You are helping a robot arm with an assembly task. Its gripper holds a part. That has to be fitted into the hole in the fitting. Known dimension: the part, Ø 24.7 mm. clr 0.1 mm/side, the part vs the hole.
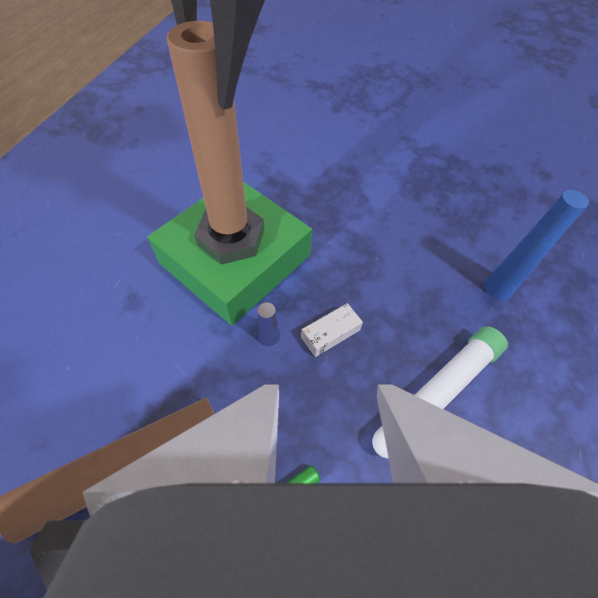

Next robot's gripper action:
It's lined up and straight, so push it straight in.
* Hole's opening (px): (229, 226)
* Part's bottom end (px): (228, 219)
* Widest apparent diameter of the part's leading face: 38 px
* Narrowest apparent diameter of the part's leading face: 28 px
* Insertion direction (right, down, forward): [-0.03, 0.51, 0.86]
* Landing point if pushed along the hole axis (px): (229, 226)
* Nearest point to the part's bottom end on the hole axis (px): (228, 219)
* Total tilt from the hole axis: 0 degrees
